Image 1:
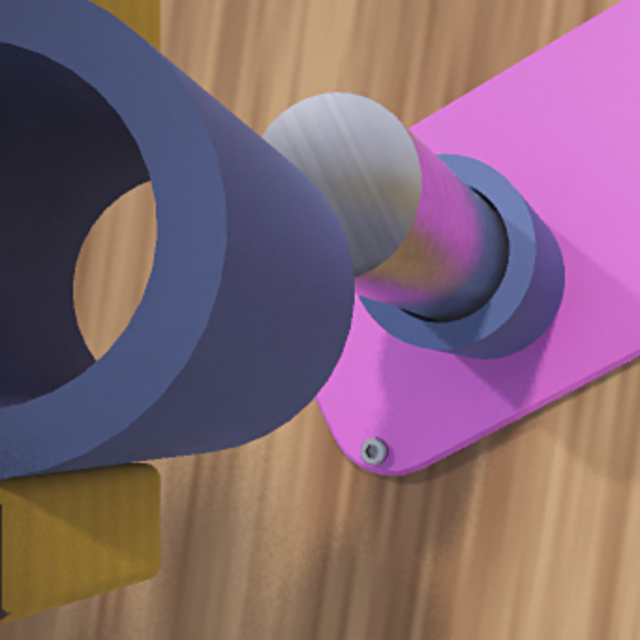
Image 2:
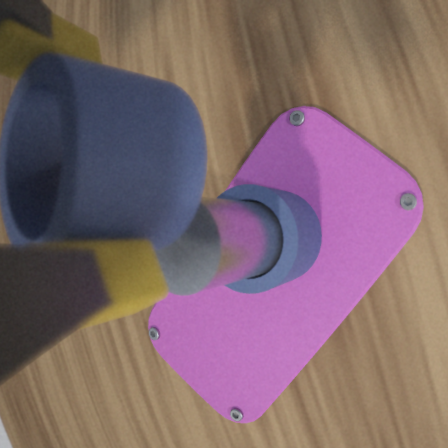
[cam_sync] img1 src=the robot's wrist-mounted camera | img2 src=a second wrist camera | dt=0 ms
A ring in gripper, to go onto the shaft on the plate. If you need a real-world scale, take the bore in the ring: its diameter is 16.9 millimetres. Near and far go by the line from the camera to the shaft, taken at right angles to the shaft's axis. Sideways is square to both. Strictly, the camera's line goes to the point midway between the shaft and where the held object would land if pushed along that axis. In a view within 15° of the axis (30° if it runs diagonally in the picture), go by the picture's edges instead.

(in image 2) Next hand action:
Tilt the ring's back end 5° up in the image and 9° closer to the camera, pivoting on its leading end. Move the ring 11.4 mm down in the image. Then push it straight on.
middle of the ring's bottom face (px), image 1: [193, 291]
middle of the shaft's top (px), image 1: [331, 187]
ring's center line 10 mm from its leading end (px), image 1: [92, 261]
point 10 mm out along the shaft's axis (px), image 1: [253, 140]
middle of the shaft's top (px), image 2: [178, 245]
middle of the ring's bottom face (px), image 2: [146, 164]
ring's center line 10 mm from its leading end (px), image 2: [85, 162]
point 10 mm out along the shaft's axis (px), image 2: [136, 249]
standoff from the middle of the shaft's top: 8.9 mm
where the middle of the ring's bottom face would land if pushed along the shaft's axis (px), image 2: [183, 171]
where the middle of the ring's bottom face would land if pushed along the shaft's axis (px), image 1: [270, 308]
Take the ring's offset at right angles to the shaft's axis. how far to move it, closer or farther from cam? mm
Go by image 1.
closer, 1.5 mm
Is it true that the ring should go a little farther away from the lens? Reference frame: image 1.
No
